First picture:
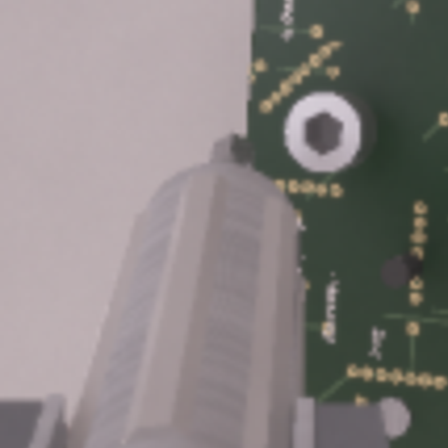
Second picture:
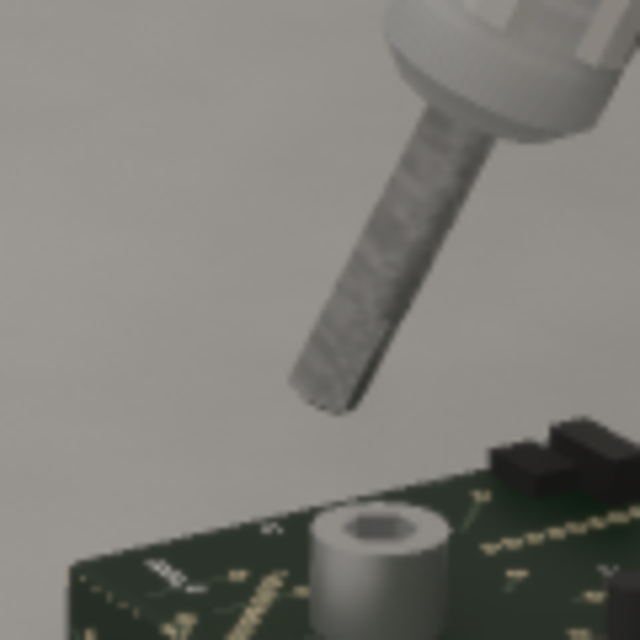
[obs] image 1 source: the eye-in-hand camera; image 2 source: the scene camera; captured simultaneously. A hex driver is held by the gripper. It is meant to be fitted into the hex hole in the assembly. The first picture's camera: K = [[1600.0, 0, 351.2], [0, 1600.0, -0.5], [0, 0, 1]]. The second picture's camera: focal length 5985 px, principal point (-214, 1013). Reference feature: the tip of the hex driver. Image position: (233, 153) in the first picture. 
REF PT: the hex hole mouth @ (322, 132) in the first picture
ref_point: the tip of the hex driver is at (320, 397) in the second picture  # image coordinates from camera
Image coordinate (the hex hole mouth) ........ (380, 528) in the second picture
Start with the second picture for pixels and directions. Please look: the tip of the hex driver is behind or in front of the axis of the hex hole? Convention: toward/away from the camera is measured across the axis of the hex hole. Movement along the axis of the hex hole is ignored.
in front
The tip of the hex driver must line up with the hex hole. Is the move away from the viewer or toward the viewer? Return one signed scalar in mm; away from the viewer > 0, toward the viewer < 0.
7.4
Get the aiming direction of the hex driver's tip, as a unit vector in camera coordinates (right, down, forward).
[-0.39, 0.79, 0.48]
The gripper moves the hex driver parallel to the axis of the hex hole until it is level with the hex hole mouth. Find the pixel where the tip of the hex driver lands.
(316, 558)
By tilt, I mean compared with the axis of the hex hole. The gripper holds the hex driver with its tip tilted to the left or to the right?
The tip is tilted to the left.
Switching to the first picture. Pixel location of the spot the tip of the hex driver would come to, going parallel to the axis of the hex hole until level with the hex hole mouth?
(269, 147)
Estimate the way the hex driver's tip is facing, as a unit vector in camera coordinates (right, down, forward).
[-0.02, -0.23, 0.97]
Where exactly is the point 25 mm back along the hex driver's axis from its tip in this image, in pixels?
(223, 213)
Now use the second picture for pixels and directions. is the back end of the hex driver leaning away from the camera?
no
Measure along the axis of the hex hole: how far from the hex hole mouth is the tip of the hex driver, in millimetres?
15.4 mm
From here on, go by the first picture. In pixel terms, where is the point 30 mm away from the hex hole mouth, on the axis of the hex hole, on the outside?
(254, 142)
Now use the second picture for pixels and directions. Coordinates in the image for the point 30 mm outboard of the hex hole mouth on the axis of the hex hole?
(390, 214)
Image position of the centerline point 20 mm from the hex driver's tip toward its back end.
(419, 205)
